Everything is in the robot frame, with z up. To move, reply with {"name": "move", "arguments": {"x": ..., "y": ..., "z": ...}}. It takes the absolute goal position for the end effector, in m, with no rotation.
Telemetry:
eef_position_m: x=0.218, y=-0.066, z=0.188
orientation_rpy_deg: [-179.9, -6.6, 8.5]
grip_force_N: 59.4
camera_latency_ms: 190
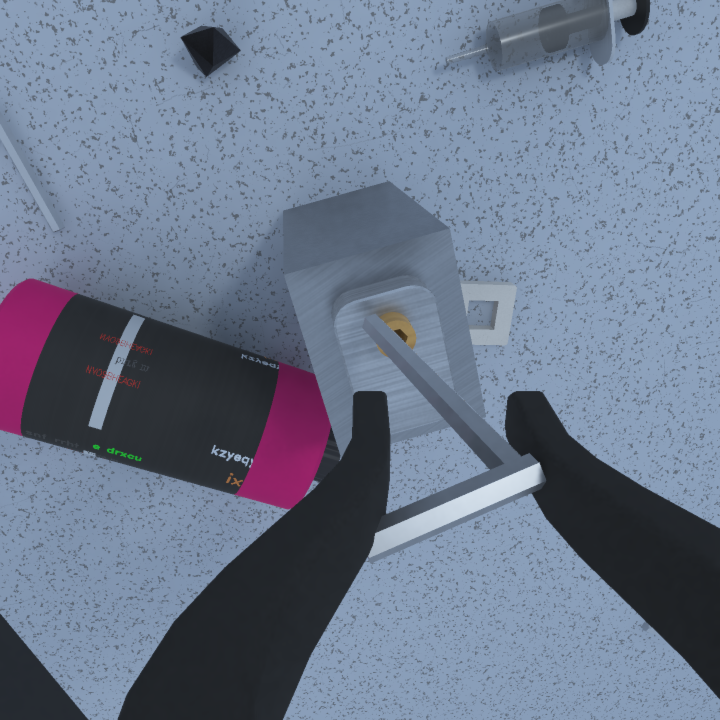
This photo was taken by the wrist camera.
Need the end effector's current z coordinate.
0.188
